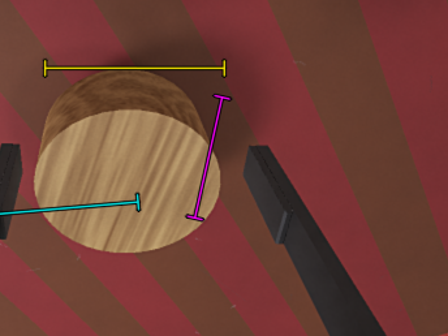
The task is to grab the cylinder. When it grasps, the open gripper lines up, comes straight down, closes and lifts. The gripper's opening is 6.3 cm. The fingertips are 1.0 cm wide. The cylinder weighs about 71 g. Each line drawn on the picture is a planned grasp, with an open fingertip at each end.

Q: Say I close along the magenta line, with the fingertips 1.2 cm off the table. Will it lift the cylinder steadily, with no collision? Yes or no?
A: No
